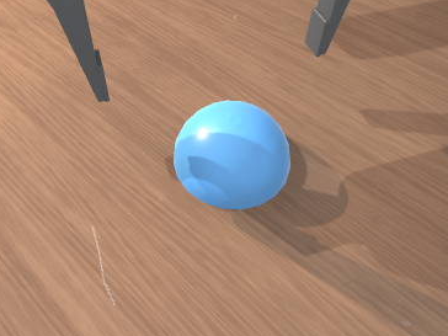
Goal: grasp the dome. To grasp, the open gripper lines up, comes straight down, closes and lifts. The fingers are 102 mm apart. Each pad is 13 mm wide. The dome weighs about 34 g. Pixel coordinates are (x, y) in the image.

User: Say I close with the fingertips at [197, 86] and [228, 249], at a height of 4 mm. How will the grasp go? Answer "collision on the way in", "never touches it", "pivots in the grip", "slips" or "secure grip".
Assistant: secure grip
